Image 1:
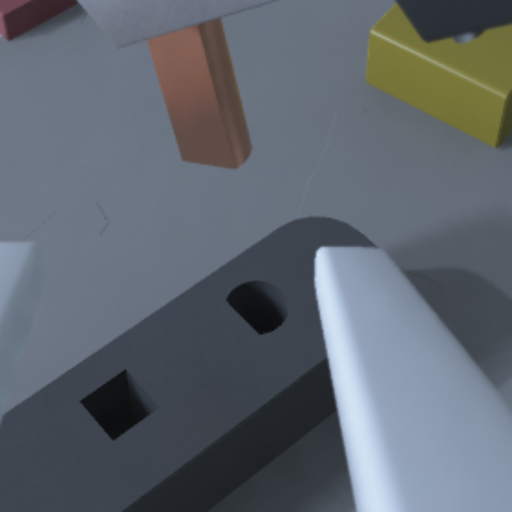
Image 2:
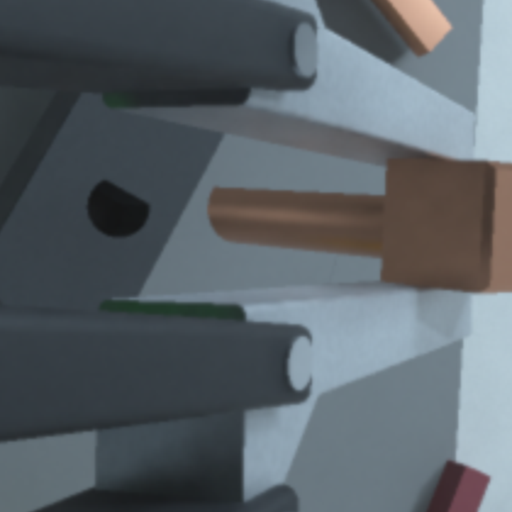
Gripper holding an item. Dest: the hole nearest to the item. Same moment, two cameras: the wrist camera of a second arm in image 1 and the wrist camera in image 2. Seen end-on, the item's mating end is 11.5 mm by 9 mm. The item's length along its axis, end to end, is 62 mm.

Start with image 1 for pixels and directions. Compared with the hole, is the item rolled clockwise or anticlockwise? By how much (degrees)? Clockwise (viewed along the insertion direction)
Anticlockwise, 27°

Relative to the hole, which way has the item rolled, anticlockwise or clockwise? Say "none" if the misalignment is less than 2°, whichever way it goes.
Anticlockwise

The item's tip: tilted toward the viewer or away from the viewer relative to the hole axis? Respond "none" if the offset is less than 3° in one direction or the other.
Toward

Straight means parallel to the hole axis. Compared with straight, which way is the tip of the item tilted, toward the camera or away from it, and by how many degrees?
Toward the camera, 8°

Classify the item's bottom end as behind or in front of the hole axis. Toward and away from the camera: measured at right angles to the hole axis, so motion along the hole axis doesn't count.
Behind

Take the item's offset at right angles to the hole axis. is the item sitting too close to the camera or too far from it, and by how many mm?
too far from the camera, 4 mm

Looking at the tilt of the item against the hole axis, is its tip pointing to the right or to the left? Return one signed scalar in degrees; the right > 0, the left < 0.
+10

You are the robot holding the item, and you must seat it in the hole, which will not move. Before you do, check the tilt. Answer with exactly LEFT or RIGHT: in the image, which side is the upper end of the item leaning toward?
LEFT

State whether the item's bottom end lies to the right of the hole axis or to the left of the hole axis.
Left
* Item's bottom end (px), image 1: (216, 151)
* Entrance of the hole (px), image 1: (256, 307)
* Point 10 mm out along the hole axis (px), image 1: (256, 275)
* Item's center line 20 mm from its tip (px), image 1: (190, 53)
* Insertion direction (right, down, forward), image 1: [0.00, 0.67, 0.74]
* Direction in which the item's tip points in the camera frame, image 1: [0.18, 0.75, 0.64]
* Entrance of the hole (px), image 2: (119, 207)
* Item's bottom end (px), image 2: (237, 208)
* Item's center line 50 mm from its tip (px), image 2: (461, 224)
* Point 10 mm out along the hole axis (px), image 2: (136, 206)
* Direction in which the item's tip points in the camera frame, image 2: [-0.76, -0.06, 0.65]
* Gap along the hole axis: 39 mm
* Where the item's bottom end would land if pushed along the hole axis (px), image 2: (156, 211)
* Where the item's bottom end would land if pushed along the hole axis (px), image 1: (221, 291)
